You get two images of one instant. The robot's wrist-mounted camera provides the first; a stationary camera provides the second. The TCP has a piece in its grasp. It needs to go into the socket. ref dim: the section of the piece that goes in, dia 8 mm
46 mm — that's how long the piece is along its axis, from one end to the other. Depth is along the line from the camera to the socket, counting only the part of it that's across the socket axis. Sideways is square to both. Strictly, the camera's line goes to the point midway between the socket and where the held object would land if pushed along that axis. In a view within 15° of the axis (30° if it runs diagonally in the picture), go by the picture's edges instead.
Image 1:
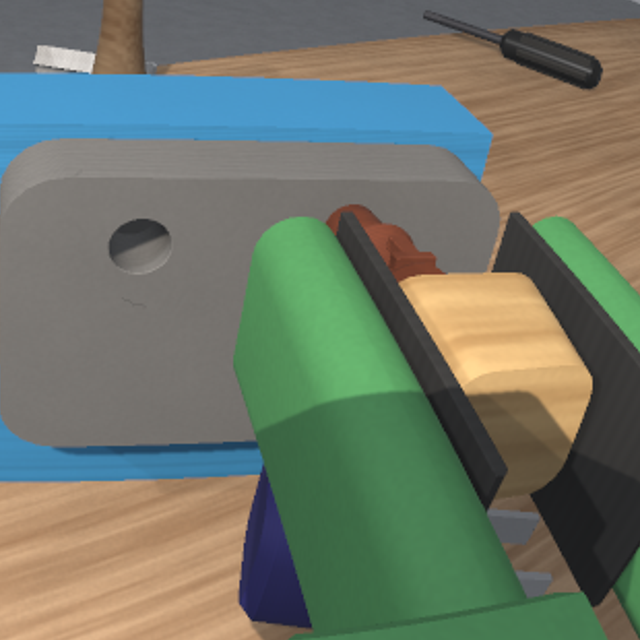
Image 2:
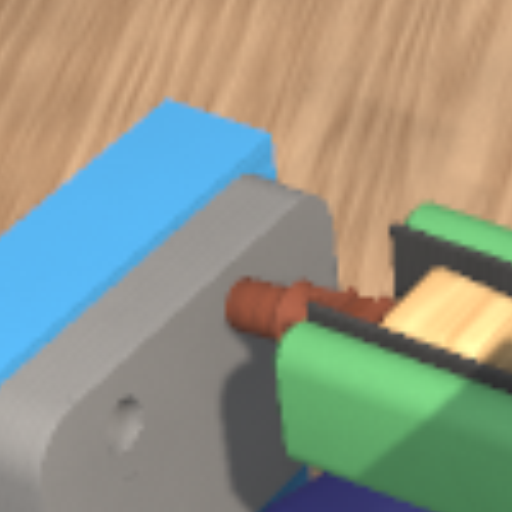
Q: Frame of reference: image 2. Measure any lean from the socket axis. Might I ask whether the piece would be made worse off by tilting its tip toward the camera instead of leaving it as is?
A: No
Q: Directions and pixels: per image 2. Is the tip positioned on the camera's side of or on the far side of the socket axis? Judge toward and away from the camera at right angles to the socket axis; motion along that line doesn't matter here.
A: far side
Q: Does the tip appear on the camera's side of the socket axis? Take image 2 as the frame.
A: no
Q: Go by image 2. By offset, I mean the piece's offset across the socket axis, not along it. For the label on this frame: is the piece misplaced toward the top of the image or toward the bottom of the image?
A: Top
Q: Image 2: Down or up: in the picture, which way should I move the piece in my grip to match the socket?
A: down
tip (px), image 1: [348, 230]
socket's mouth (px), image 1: [140, 247]
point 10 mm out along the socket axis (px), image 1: [151, 291]
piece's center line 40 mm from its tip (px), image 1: [484, 403]
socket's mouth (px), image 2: [123, 425]
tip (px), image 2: [241, 303]
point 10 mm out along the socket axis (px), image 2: [182, 448]
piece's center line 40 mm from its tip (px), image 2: [474, 362]
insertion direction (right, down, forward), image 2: [-0.89, -0.34, 0.30]
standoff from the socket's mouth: 1 mm
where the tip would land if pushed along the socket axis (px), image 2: [237, 302]
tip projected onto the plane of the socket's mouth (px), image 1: [347, 228]
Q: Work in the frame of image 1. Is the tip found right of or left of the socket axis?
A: right
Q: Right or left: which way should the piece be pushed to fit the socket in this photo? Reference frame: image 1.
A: It should be pushed to the left.
